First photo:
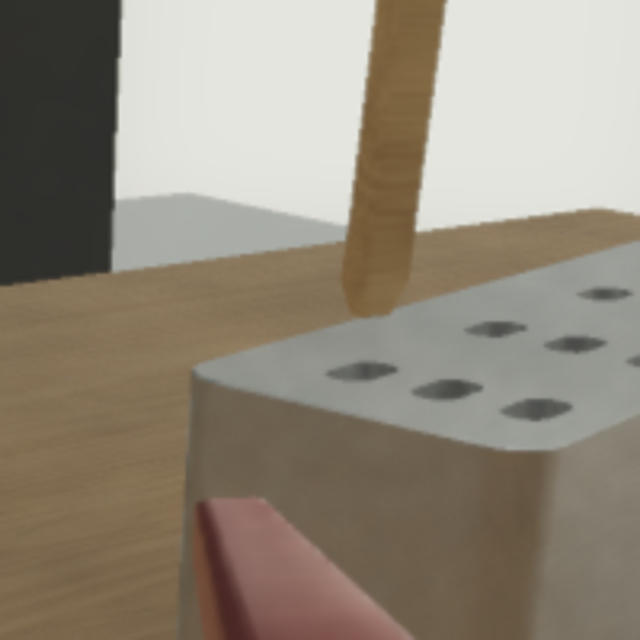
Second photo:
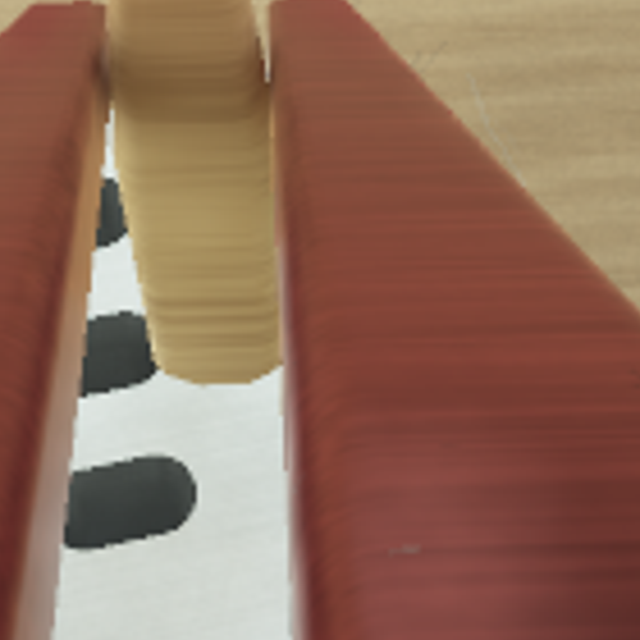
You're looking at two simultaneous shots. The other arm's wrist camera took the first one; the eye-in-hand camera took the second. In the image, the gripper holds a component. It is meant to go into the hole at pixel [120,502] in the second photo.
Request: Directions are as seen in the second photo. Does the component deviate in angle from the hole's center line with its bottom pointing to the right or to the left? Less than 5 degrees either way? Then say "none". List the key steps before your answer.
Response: Bottom at (222, 367)
50 mm back along its center line: (183, 32)
If it were straight, that would be at (214, 49)
The difference has a component of 28.4 px to the left
At about 19.33 px/mm, that's 28.4 / 19.33 = 1.5 mm
Its top leans asin(1.5 / 50) = 2° that way, so its bottom points to the right
Final answer: none
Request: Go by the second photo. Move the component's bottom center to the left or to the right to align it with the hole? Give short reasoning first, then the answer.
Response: Bottom at (222, 367), hole at (120, 502)
Gap along the axis ≈ 9.4 mm
Pushed straight in, it lands at (223, 407)
Its miss has a component of 111.9 px to the right
Scale that way ≈ 13.17 px/mm
Offset = 111.9 / 13.17 = 8.5 mm
Final answer: left
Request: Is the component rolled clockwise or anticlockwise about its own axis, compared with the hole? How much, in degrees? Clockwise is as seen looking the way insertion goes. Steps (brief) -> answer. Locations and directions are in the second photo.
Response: Across its bottom, its midline runs from (182, 368) to (262, 366)
Matched to the hole, that would run from (183, 376) to (261, 359)
So it's rolled about 11° clockwise
Final answer: 11 degrees clockwise
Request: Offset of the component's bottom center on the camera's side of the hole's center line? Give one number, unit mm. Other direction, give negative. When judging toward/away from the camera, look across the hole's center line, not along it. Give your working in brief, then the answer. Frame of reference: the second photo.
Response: The second photo: bottom at (222, 367), hole at (120, 502)
The first photo: bottom at (370, 314), hole at (362, 371)
Let g be the gap along the axis, d the offset away from the second photo's camera, and s the offset to the right in the second photo
s ≈ 8.5 mm
In the second photo it looks 8.0 mm out along the axis: 0.27 g + 0.96 d - 0.09 s = 8.0
In the first photo it looks 6.6 mm out along the axis: 0.97 g - 0.14 d - 0.19 s = 6.6
Solving: g = 9.4 mm, d = 6.5 mm
Final answer: -6.5
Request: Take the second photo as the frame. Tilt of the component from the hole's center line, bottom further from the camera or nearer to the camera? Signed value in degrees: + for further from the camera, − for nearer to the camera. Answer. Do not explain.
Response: -1
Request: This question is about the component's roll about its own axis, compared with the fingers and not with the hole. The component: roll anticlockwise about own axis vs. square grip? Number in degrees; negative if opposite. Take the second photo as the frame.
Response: 0
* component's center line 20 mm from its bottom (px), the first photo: (393, 138)
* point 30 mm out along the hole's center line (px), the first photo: (385, 120)
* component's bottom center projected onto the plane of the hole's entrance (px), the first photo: (363, 393)
